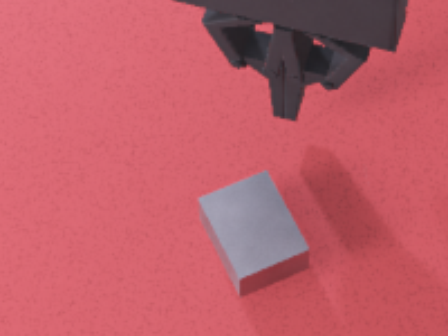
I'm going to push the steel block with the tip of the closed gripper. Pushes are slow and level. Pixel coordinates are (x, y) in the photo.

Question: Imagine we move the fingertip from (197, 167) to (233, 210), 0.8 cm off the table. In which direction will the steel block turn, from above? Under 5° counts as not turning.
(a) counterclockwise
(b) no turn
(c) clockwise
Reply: b
